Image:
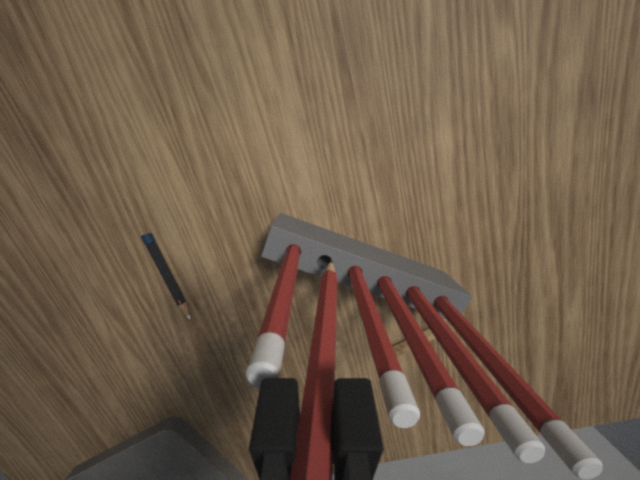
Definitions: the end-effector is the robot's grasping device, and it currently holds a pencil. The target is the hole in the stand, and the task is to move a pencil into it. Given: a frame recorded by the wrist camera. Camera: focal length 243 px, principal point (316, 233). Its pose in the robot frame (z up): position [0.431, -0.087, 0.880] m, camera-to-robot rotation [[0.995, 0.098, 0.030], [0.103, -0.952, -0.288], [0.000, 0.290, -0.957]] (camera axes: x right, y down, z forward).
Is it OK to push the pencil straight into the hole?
Not yet. Tilt the pencil's tail end 5° right, pivoting on its leading end. Move the pencil 4.6 mm left and 1.4 mm to the far side. Then guide it straight in.
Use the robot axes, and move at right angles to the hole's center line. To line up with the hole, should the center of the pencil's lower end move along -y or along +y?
-y
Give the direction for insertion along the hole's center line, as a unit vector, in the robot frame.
[0.00, 0.00, -1.00]
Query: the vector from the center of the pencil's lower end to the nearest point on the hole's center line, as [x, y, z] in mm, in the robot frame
[-4.1, -2.4, 0.0]
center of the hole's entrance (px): (324, 262)
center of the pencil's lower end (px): (331, 261)
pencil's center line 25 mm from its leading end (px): (329, 278)
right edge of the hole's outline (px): (332, 261)
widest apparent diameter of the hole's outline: 15 px
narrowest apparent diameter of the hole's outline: 14 px
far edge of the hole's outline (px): (325, 269)
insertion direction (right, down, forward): [0.00, -0.29, 0.96]
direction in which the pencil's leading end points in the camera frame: [0.09, -0.30, 0.95]
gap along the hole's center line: 2.9 mm
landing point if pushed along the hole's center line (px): (330, 259)
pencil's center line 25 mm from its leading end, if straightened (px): (333, 278)
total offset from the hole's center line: 4.8 mm
